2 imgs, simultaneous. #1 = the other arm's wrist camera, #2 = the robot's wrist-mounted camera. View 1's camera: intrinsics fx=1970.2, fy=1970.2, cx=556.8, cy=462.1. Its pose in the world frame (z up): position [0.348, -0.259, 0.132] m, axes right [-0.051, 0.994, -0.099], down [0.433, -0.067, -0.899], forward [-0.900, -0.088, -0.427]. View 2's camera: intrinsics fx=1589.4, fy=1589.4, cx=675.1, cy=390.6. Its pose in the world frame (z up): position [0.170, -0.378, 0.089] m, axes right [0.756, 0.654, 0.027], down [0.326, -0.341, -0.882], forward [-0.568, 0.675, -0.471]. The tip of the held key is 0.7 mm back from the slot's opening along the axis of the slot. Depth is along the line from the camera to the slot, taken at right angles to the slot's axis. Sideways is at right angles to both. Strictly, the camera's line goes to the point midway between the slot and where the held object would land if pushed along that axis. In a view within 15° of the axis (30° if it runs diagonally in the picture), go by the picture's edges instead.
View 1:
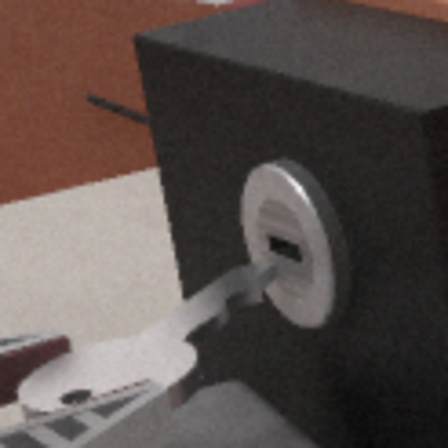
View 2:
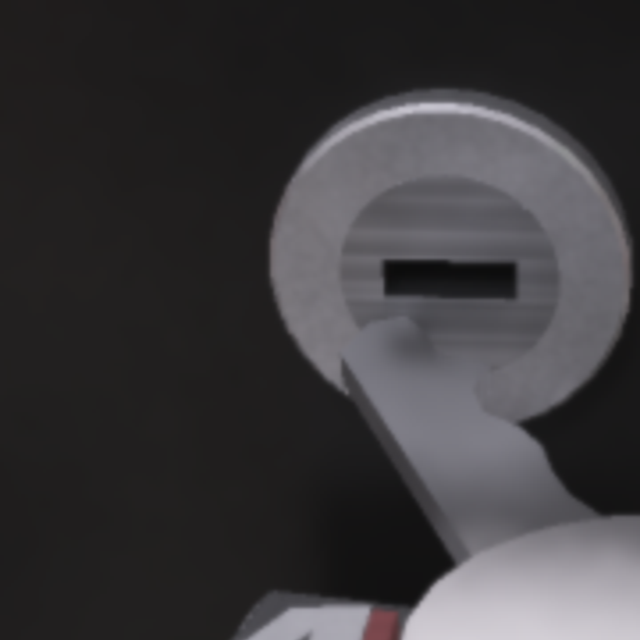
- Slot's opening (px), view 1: (285, 248)
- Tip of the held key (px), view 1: (269, 268)
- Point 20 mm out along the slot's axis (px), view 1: (153, 291)
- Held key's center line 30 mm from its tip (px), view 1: (142, 362)
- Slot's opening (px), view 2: (450, 279)
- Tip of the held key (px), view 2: (388, 334)
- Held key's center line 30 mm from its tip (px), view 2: (578, 599)
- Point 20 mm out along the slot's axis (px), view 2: (404, 435)
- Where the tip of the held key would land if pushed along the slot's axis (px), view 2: (390, 329)
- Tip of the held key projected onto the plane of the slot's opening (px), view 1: (274, 267)
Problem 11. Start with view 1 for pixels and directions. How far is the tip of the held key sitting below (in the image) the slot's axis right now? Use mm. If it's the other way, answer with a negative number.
2.0
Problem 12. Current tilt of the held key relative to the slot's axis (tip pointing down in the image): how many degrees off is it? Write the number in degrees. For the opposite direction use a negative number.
-11.4
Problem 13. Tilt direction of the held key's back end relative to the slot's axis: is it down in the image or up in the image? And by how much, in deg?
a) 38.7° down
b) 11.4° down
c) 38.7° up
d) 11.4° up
b
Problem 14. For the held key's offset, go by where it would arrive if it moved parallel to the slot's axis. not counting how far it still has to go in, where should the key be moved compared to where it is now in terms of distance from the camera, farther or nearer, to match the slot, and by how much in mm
nearer, 5.0 mm
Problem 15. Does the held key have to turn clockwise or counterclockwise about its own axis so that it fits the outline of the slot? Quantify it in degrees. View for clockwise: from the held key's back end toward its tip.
Clockwise, 0.7°
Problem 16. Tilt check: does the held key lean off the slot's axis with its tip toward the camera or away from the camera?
Away
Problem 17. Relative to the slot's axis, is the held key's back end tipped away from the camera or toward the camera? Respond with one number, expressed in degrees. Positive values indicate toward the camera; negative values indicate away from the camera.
24.4
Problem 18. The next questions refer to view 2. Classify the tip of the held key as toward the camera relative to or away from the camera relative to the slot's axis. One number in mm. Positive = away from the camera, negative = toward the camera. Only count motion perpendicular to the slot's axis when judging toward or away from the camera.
4.7
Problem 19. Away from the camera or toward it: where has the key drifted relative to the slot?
Away from it
